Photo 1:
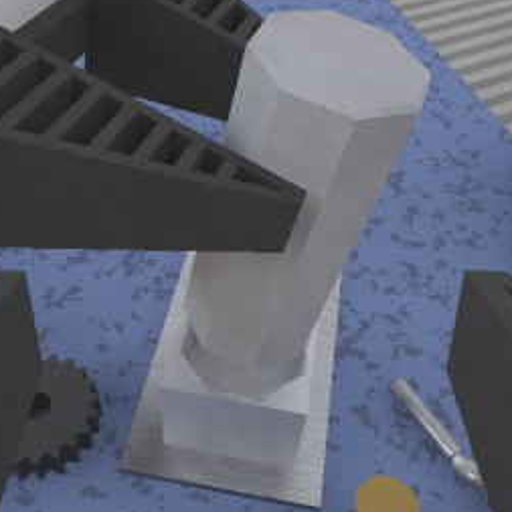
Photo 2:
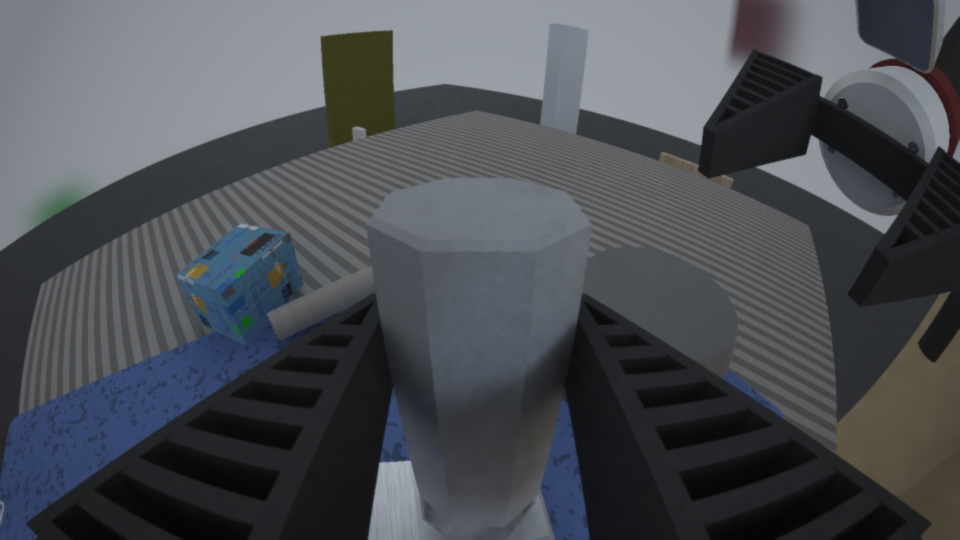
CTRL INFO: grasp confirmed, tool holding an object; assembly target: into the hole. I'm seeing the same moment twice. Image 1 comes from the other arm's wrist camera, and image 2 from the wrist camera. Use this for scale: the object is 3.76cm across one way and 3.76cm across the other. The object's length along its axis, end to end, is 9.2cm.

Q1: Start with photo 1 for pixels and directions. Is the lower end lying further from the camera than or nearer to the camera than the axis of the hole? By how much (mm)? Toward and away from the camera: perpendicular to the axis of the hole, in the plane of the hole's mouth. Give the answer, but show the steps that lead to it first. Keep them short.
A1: Photo 1: lower end at [248, 314], hole at [245, 340]
Photo 2: lower end at [478, 478], hole at [475, 491]
Let g be the gap along the axis, d the offset away from photo 1's camera, and s the offset to the right in photo 1
s ≈ -0.1 mm
In photo 1 it looks 7.9 mm out along the axis: 0.58 g + 0.81 d = 7.9
In photo 2 it looks 0.5 mm across the axis (right is positive): -0.94 d - 0.34 s = 0.5
Solving: g = 14.3 mm, d = -0.5 mm
=> 0.5 mm nearer
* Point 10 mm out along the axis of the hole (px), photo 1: [248, 321]
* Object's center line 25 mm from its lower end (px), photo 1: [267, 261]
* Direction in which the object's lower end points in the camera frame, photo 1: [-0.21, 0.68, 0.70]
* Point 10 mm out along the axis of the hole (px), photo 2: [476, 482]
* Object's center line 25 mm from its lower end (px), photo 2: [478, 435]
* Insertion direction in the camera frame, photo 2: [-0.04, 0.80, 0.60]
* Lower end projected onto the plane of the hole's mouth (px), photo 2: [477, 491]
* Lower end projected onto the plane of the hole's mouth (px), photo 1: [245, 341]

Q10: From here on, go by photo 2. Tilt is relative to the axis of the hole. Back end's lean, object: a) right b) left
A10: b

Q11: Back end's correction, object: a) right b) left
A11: a
